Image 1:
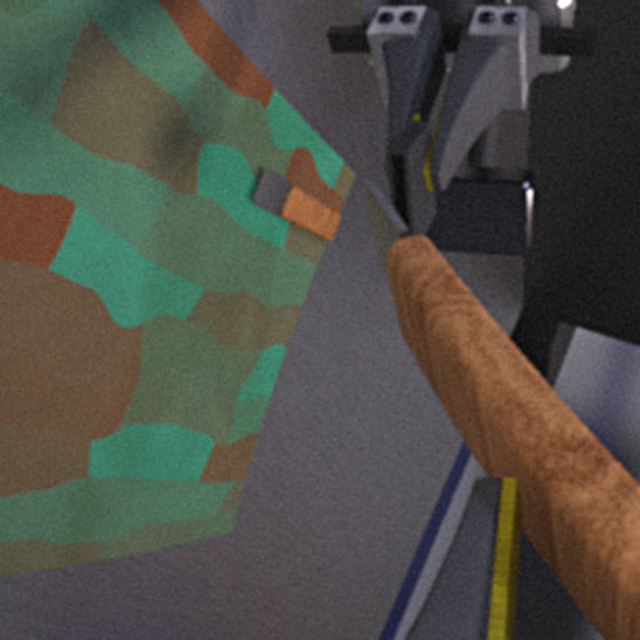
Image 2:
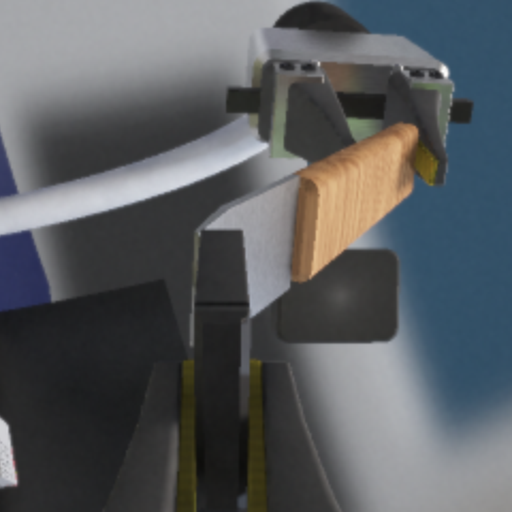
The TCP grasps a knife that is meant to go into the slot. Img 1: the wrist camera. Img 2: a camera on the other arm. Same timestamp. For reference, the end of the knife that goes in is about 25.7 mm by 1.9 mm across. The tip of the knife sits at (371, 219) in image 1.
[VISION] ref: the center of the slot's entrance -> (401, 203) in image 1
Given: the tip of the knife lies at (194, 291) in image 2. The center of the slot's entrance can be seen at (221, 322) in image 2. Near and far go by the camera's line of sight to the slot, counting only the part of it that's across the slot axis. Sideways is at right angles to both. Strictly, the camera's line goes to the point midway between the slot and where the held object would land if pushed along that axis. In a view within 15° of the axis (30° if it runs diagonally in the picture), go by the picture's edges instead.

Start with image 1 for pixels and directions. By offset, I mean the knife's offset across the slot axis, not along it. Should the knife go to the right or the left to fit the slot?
It should go to the right.
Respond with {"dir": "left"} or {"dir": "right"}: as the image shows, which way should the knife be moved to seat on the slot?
{"dir": "right"}
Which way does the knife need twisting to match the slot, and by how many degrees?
Clockwise, 3°
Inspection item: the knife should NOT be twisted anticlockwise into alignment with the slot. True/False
True
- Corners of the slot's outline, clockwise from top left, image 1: (390, 154), (403, 154), (411, 248), (399, 248)
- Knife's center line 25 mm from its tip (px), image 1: (398, 263)
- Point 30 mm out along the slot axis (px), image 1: (364, 260)
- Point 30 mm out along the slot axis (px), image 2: (221, 246)
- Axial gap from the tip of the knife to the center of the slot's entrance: 11.7 mm
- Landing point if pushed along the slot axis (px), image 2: (191, 326)
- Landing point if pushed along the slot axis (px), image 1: (385, 199)
